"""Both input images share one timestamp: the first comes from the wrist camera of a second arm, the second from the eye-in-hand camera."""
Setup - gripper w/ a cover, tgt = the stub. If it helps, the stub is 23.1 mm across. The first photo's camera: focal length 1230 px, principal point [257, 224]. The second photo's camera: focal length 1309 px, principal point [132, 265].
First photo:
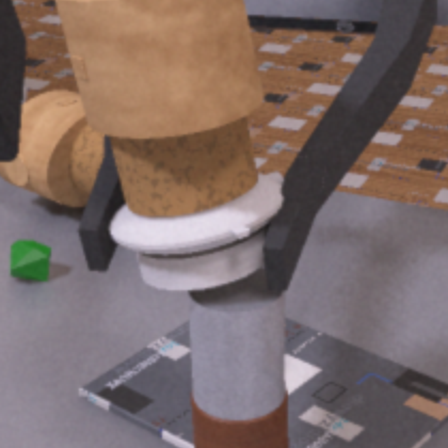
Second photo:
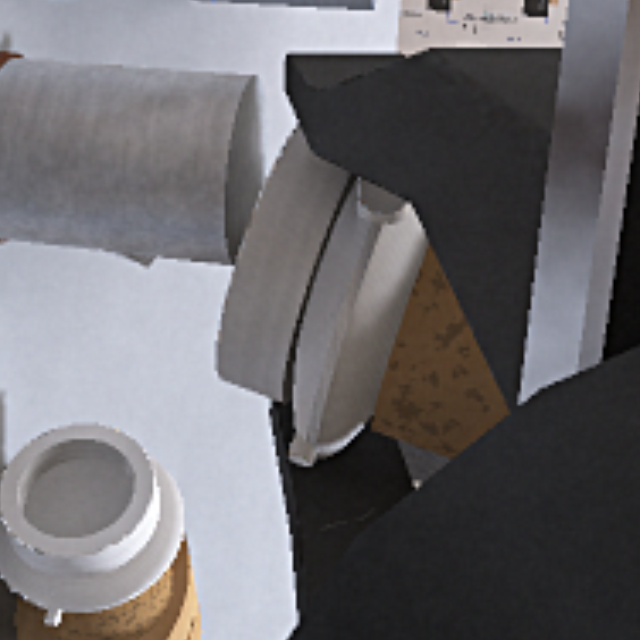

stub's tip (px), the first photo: [235, 287]
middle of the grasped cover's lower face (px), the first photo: [209, 261]
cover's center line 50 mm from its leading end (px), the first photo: [162, 62]
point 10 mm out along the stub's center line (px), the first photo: [234, 250]
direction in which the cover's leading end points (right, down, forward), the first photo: [0.20, 0.92, 0.35]
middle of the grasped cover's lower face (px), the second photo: [267, 248]
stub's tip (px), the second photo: [247, 171]
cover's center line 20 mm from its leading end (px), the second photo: [431, 303]
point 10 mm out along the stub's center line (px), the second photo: [330, 179]
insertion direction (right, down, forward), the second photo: [-0.95, -0.11, 0.28]
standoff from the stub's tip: 3.7 mm
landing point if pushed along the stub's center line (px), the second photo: [236, 244]
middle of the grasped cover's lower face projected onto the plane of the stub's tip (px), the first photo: [209, 274]

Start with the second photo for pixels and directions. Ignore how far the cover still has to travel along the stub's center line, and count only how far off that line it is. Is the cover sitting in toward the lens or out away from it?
in

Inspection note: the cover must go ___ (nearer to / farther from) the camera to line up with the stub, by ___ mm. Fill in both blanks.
Farther from, 1.7 mm

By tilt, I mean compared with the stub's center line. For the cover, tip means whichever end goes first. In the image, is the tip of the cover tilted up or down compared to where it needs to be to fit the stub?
up

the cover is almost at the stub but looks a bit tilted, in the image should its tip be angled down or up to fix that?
its tip should be angled down.

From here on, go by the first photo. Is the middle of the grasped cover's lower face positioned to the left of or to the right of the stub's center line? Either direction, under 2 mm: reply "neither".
left

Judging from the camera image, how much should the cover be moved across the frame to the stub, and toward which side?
6.2 mm toward the right
